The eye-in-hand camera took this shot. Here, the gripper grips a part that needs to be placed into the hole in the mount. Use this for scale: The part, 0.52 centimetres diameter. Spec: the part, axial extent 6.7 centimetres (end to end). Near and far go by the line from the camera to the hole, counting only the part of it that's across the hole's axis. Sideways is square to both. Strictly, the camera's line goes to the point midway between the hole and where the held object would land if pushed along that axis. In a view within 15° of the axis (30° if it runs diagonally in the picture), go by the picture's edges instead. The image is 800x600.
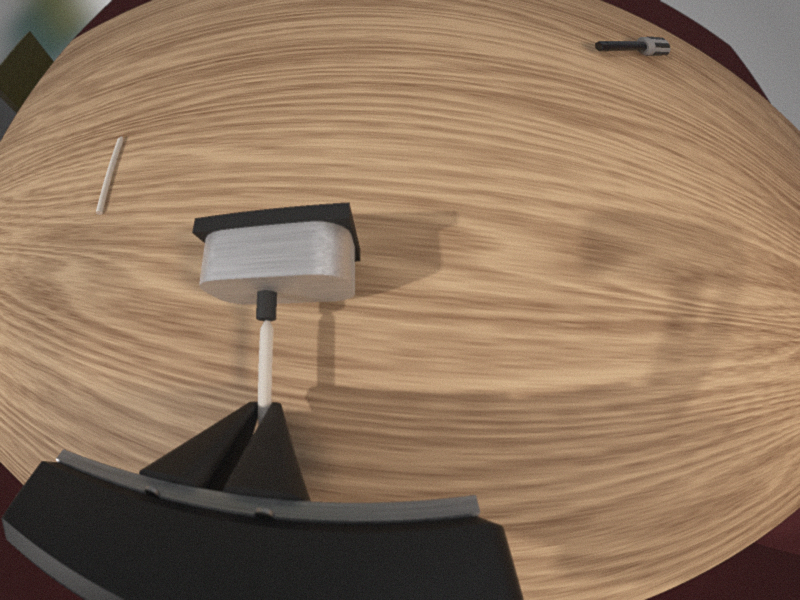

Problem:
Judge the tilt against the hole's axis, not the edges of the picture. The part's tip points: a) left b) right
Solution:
b
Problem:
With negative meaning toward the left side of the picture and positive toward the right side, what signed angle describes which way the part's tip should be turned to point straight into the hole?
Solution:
-2°
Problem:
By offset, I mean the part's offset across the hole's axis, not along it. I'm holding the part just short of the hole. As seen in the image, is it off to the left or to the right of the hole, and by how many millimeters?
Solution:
To the right, 1 mm
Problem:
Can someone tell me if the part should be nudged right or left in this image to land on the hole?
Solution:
It should be nudged left.
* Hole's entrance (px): x=265, y=319
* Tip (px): x=267, y=321
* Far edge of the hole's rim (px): x=265, y=321
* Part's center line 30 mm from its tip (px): x=264, y=400
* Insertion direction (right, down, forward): [-0.05, -0.97, 0.25]
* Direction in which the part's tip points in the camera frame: [-0.02, -0.97, 0.26]
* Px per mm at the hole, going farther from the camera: 0.5
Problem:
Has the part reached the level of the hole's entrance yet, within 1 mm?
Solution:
Yes
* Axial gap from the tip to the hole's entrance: 0 mm
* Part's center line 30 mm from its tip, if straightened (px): x=267, y=400
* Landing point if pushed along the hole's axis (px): x=267, y=320
